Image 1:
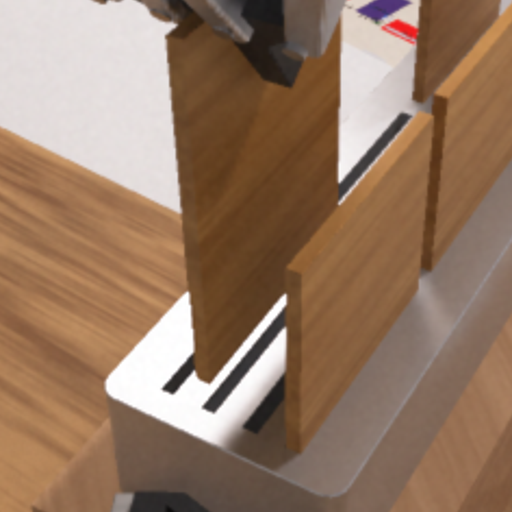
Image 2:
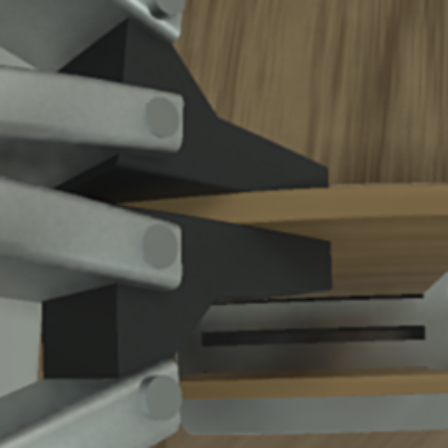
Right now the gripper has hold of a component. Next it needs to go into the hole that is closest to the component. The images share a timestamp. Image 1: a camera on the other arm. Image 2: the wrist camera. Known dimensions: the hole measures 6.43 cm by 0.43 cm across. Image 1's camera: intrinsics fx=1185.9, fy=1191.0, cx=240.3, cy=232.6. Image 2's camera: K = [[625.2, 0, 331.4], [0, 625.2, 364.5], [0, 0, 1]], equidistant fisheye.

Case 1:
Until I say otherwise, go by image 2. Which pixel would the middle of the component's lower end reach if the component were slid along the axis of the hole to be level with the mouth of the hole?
x=306, y=294
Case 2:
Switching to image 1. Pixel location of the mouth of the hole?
x=274, y=328
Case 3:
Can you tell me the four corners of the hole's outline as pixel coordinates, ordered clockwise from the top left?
x=326, y=254, x=340, y=259, x=214, y=415, x=199, y=408
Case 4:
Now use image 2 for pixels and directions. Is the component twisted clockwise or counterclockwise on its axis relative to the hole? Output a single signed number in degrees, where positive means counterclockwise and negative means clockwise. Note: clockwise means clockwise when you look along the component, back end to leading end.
0
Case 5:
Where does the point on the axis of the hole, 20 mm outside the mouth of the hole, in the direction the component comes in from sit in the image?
x=306, y=286
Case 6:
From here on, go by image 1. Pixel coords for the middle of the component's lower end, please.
x=271, y=300
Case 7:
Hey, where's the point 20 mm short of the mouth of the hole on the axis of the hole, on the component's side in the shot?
x=273, y=271
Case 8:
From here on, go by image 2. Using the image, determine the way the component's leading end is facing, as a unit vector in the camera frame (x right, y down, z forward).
[0.03, -0.01, 1.00]
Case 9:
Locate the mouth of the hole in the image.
x=311, y=294
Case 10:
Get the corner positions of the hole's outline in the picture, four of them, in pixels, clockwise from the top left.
x=200, y=291, x=423, y=283, x=424, y=298, x=201, y=306
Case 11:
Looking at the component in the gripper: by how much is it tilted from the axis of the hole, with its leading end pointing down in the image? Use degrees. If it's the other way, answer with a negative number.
0
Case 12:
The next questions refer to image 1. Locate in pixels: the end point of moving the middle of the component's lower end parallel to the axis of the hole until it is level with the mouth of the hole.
x=272, y=331
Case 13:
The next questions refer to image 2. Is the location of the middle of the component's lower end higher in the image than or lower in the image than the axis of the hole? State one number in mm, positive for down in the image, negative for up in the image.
0.0
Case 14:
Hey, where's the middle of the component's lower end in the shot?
x=304, y=290
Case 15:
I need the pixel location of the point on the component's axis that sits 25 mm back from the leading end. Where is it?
x=295, y=278
